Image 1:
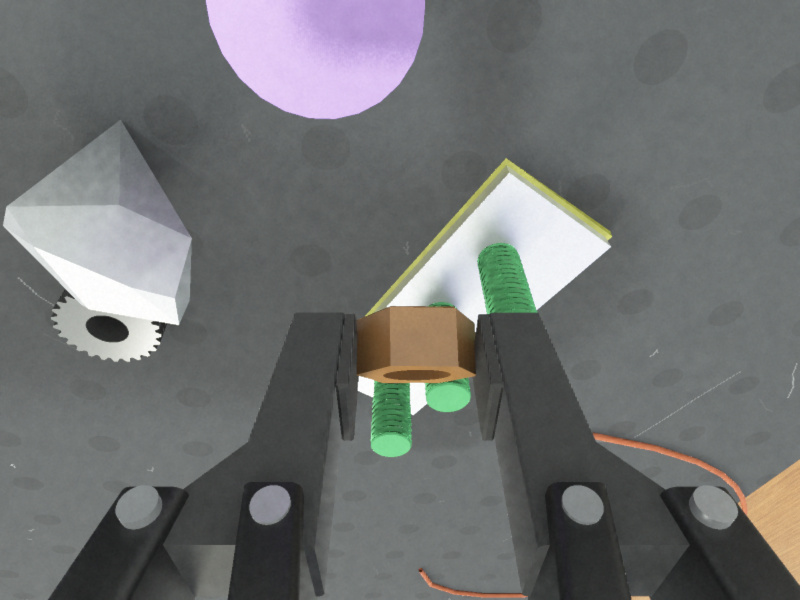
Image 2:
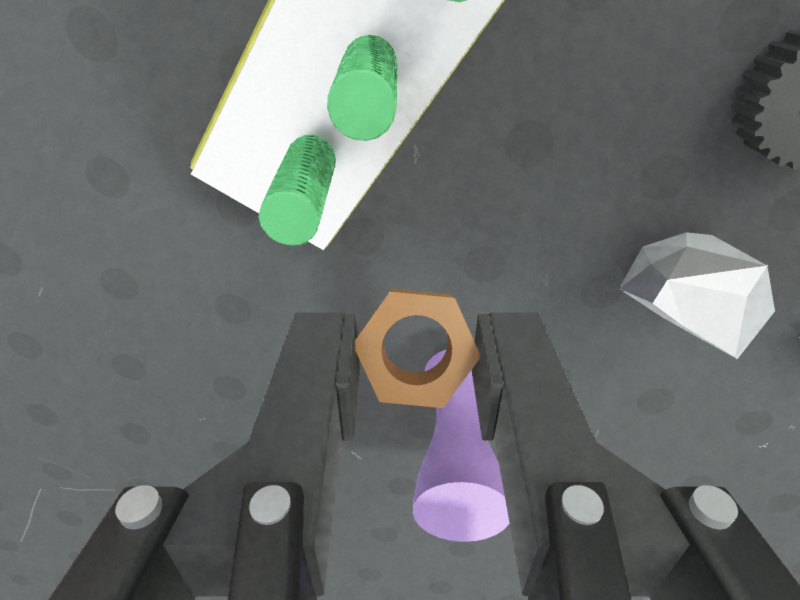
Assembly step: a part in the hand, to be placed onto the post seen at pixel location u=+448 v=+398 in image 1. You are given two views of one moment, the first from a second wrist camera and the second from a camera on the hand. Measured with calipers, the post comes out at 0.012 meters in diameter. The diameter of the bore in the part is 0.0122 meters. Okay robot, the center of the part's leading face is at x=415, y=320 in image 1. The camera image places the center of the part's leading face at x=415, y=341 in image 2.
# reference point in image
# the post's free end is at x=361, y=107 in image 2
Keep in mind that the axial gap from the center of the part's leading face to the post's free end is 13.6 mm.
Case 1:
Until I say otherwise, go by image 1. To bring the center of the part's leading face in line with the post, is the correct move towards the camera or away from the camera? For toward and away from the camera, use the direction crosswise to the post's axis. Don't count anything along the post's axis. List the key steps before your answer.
Image 1: leading end at x=415, y=320, post at x=448, y=398
Image 2: leading end at x=415, y=341, post at x=361, y=107
Let g be the gap along the axis, d the offset away from image 1's camera, and s the offset to the right in image 1
s ≈ -5.7 mm
In image 1 it looks -14.7 mm out along the axis: 0.78 g + 0.62 d + 0.02 s = -14.7
In image 2 it looks 38.5 mm out along the axis: 0.28 g - 0.9 d + 0.32 s = 38.5
Solving: g = 13.6 mm, d = -40.6 mm
Final answer: Away
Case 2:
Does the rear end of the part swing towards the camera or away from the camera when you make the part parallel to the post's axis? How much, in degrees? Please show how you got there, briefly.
If it were straight, the part would be seen about 43° from end-on
It's seen about 75° from end-on
Its rear end leans 75 - 43 = 32° away from the camera, so its leading end points towards the camera
Final answer: 32° towards
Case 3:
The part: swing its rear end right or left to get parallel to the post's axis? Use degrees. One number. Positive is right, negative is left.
2
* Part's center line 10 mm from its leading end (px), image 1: x=417, y=374
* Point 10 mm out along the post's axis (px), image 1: x=451, y=431
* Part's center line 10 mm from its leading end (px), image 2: x=416, y=350
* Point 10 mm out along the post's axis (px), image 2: x=357, y=126
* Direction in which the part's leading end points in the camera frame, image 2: [0.01, -0.07, 1.00]
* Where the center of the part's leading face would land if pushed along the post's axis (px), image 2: x=414, y=298
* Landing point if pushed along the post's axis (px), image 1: x=414, y=275
